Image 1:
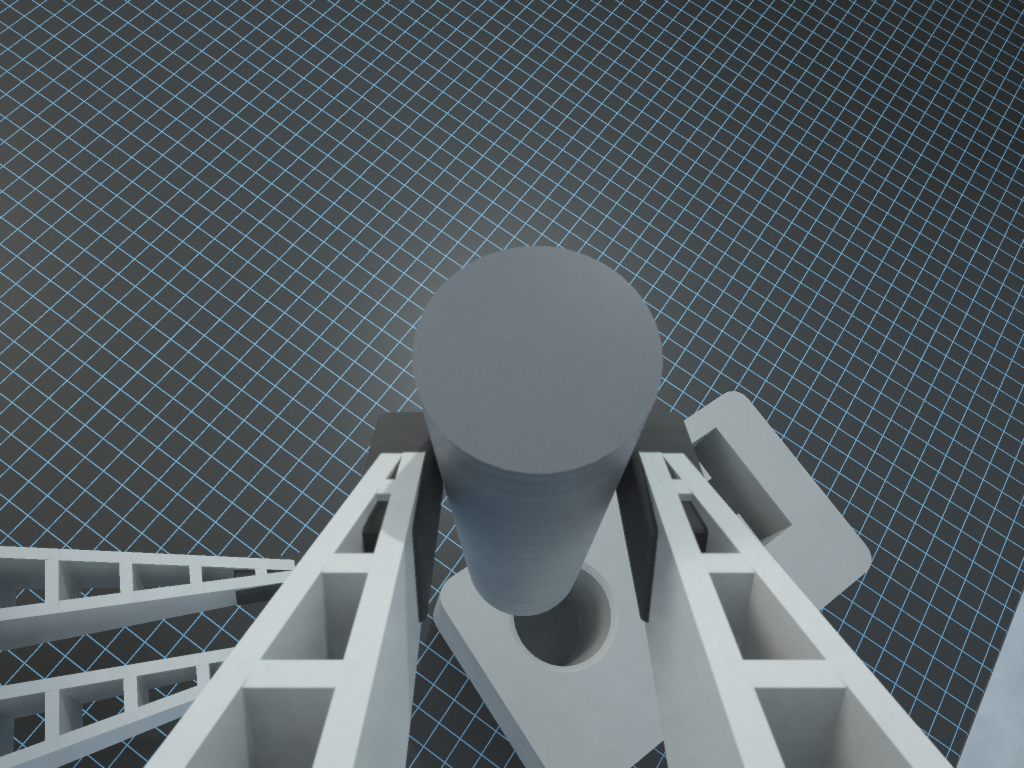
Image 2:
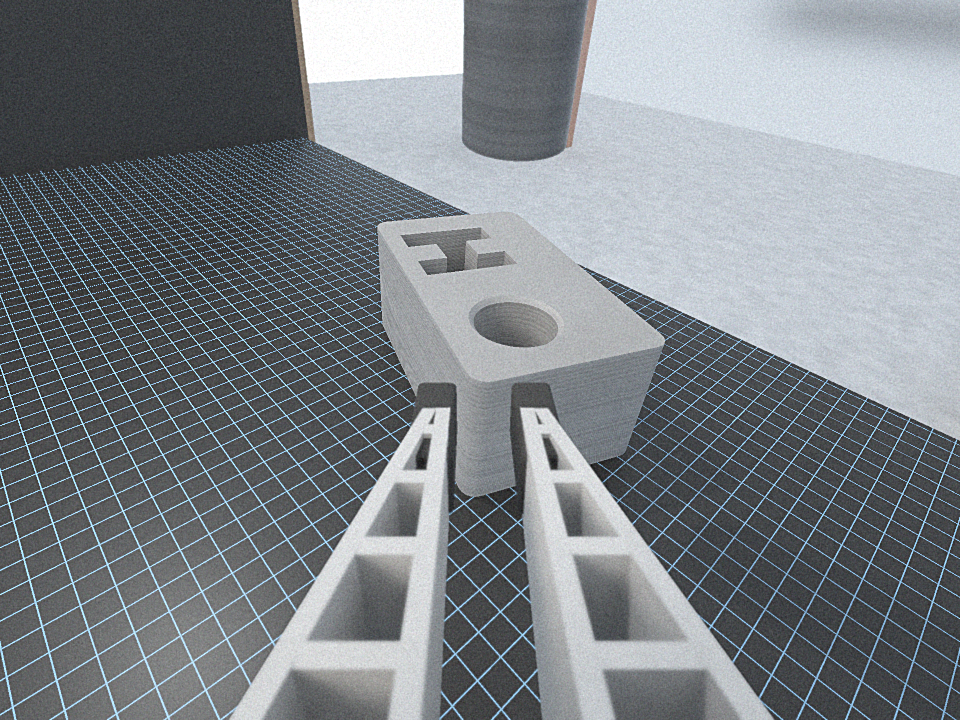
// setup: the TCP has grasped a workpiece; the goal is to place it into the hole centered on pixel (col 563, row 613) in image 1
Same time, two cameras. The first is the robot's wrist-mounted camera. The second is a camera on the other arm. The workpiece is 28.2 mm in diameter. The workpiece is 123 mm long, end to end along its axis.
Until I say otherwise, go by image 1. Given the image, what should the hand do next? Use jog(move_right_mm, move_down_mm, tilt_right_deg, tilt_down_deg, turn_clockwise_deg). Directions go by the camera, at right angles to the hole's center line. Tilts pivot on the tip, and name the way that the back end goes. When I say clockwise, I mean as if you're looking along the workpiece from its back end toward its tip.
jog(23.6, 5.3, 7, 1, 0)
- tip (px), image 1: x=523, y=558
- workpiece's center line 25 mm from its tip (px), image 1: x=524, y=537
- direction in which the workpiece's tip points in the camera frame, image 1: [0.00, 0.39, 0.92]
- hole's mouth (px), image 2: x=516, y=319
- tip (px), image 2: x=514, y=139
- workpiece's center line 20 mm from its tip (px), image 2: x=521, y=54
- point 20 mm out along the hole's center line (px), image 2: x=522, y=273
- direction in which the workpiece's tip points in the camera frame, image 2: [-0.03, 0.71, 0.70]
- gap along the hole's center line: 7.03 cm
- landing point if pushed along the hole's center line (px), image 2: x=491, y=351
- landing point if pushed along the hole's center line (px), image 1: x=493, y=595
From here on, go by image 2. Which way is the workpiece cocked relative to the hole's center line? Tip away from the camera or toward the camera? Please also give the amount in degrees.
7.3° away
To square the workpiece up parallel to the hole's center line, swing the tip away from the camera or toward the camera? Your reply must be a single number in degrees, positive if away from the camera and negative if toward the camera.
-7.3
